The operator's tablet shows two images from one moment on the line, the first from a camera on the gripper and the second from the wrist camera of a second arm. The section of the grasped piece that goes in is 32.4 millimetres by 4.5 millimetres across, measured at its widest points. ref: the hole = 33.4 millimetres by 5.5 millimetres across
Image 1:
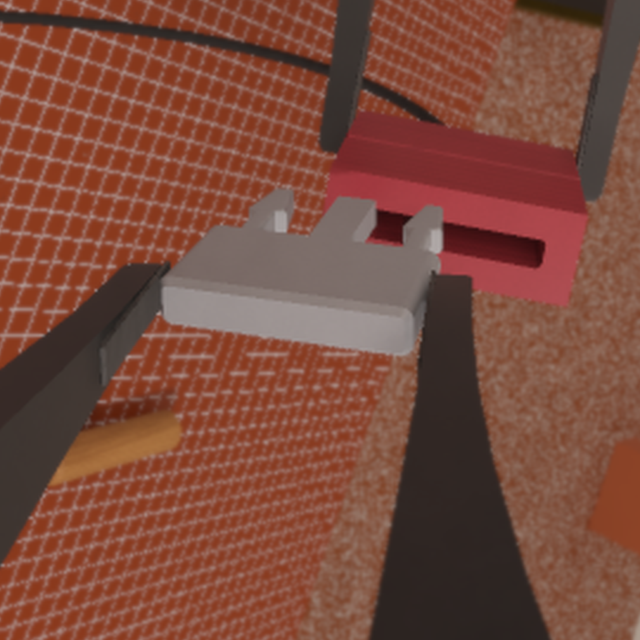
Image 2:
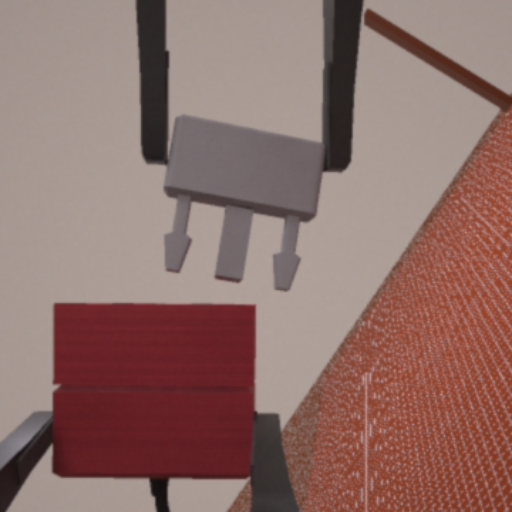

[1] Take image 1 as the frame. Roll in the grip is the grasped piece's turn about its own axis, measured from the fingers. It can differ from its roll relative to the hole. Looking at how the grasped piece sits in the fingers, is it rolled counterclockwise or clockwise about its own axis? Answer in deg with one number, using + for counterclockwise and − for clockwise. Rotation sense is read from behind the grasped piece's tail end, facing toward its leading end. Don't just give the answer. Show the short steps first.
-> Across its leading end, its midline runs from (275, 199) to (442, 219)
Square in the fingers, that would run from (276, 200) to (442, 218)
So it's rolled about 1° clockwise
=> -1

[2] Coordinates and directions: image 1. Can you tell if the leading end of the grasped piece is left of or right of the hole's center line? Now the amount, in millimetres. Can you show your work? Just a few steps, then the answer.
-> Leading end at (358, 209), hole at (450, 237)
Gap along the axis ≈ 5.6 mm
Pushed straight in, it lands at (362, 197)
Its miss has a component of 95.0 px left
Scale that way ≈ 5.73 px/mm
Offset = 95.0 / 5.73 = 16.6 mm
=> Left, 16.6 mm

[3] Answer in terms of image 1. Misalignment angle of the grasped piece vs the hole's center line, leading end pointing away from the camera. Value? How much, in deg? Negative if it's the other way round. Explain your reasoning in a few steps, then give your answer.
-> Leading end at (358, 209)
30 mm back along its center line: (296, 296)
If it were straight, that would be at (329, 284)
The difference has a component of 20.8 px farther from the camera
At about 6.51 px/mm, that's 20.8 / 6.51 = 3.2 mm
Its tail end leans asin(3.2 / 30) = 6° that way, so its leading end points closer to the camera
=> -6

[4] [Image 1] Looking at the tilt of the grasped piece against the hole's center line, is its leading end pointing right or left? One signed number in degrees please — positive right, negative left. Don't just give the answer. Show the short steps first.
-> Leading end at (358, 209)
30 mm back along its center line: (296, 296)
If it were straight, that would be at (329, 284)
The difference has a component of 29.3 px left
At about 7.13 px/mm, that's 29.3 / 7.13 = 4.1 mm
Its tail end leans asin(4.1 / 30) = 8° that way, so its leading end points right
=> 8

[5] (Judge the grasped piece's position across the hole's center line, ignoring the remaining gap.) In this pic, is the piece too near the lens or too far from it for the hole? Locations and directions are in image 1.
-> Too near

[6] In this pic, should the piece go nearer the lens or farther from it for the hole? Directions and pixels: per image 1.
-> Farther

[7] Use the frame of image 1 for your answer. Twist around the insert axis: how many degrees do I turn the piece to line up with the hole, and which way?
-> 8°, clockwise

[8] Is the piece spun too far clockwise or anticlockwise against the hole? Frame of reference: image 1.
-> anticlockwise
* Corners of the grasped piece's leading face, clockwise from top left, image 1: (275, 187), (443, 206), (442, 231), (276, 211)
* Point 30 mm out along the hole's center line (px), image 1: (440, 315)
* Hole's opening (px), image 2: (160, 303)
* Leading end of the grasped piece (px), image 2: (227, 280)
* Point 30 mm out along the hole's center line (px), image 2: (162, 179)
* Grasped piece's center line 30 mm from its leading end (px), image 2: (247, 157)
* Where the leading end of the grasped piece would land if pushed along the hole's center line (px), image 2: (227, 304)

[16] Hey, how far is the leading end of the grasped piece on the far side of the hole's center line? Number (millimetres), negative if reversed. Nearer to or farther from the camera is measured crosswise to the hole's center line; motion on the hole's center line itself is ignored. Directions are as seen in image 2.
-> -6.3
